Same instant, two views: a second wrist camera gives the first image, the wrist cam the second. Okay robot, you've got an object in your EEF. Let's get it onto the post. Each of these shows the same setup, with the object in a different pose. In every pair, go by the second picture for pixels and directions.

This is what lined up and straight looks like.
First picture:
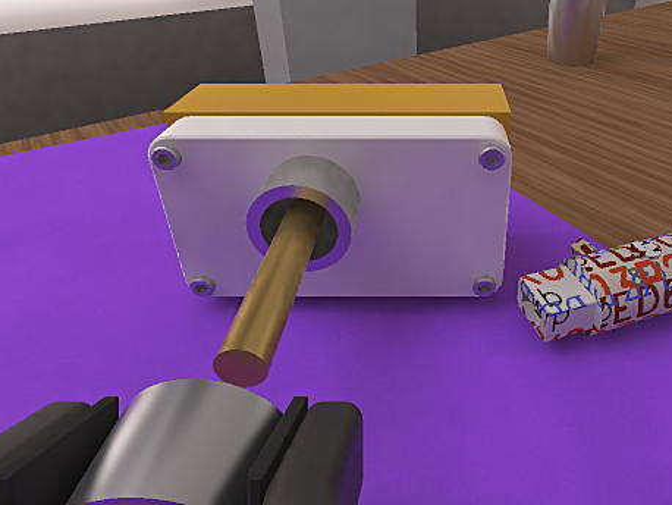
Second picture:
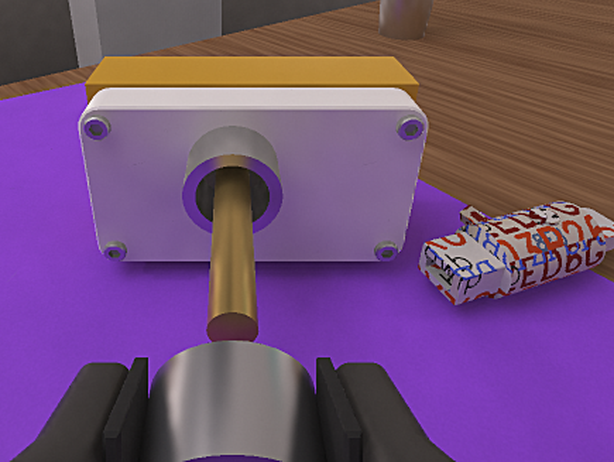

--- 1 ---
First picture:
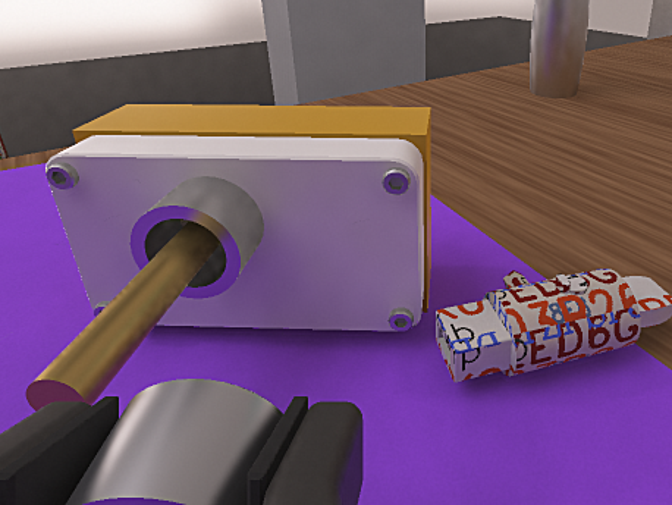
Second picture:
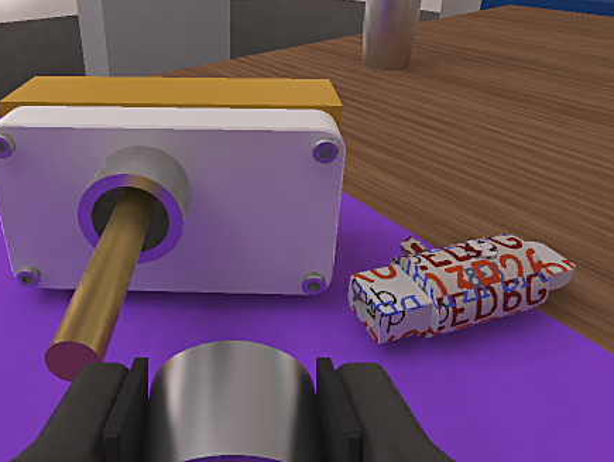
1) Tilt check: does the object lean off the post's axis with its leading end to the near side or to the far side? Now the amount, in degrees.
near side, 3 deg
